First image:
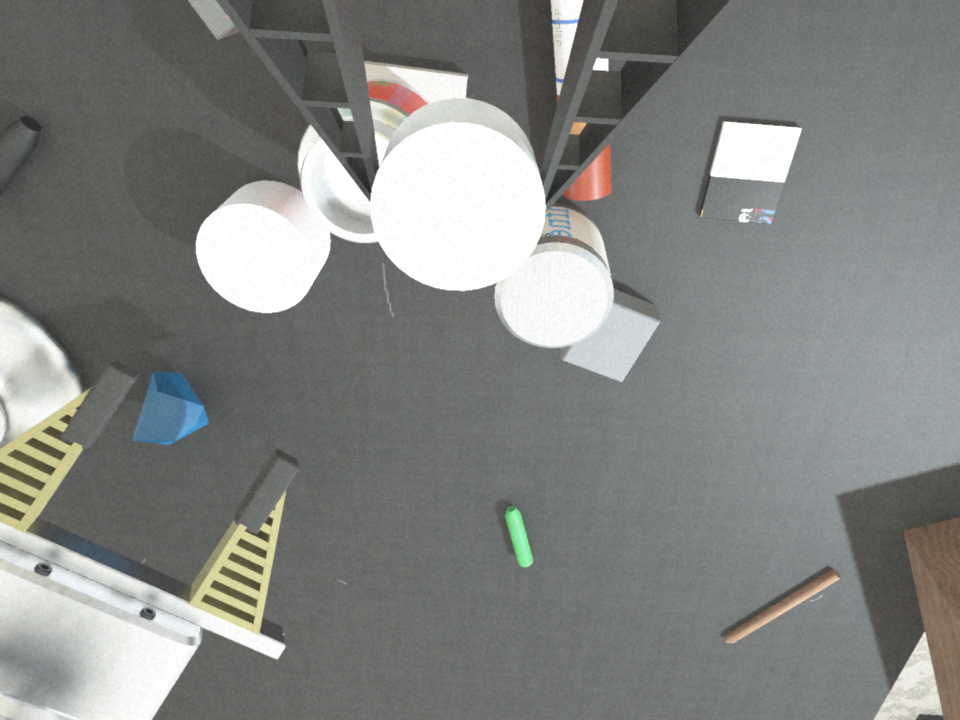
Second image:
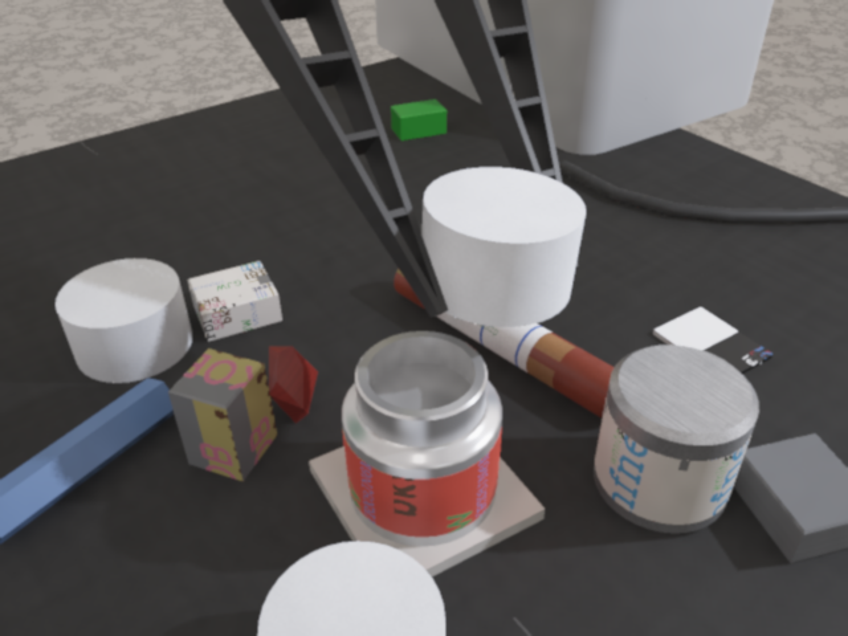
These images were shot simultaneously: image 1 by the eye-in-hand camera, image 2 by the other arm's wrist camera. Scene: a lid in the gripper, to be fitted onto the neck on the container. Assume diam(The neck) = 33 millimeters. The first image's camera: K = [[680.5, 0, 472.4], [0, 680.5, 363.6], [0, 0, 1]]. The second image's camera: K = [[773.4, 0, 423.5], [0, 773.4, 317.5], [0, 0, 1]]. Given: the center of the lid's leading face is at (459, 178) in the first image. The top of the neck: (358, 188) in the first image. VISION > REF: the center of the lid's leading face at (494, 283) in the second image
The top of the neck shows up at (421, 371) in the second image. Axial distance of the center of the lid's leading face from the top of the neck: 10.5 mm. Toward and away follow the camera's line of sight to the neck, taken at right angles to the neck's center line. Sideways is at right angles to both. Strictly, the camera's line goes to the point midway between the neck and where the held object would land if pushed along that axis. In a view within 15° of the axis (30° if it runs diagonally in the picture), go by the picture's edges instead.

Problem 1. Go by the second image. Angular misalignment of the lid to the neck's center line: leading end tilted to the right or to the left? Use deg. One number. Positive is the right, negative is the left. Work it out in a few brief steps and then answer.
Leading end at (494, 283)
20 mm back along its center line: (502, 215)
If it were straight, that would be at (498, 217)
The difference has a component of 4.6 px to the right
At about 4.05 px/mm, that's 4.6 / 4.05 = 1.1 mm
Its back end leans asin(1.1 / 20) = 3° that way, so its leading end points to the left
=> -3
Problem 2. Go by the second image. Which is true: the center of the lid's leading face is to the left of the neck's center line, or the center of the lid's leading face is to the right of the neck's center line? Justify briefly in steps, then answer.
Leading end at (494, 283), neck at (421, 371)
Gap along the axis ≈ 10.5 mm
Pushed straight on, it lands at (492, 314)
Its miss has a component of 70.2 px to the right
Scale that way ≈ 3.85 px/mm
Offset = 70.2 / 3.85 = 18.2 mm
=> Right
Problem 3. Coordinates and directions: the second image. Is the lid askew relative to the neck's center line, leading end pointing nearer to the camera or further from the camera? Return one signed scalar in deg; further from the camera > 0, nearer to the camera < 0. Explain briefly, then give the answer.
If it were straight, the lid would be seen about 55° from end-on
It's seen about 57° from end-on
Its back end leans 57 - 55 = 2° further from the camera, so its leading end points nearer to the camera
=> -2
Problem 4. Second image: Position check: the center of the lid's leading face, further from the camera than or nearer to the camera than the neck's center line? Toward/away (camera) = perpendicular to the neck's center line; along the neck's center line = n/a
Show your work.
The second image: leading end at (494, 283), neck at (421, 371)
The first image: leading end at (459, 178), neck at (358, 188)
Let g be the gap along the axis, d the offset away from the second image's camera, and s the offset to the right in the second image
s ≈ 18.2 mm
In the second image it looks 22.8 mm out along the axis: 0.74 g + 0.67 d - 0.04 s = 22.8
In the first image it looks -16.6 mm out along the axis: 0.39 g - 0.92 d + 0.06 s = -16.6
Solving: g = 10.4 mm, d = 23.6 mm
=> Further
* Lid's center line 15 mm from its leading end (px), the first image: (458, 199)
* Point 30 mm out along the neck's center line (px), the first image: (332, 229)
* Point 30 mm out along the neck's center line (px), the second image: (419, 271)
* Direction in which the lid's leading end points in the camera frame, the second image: [-0.05, 0.81, 0.58]
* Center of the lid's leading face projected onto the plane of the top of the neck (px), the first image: (462, 166)
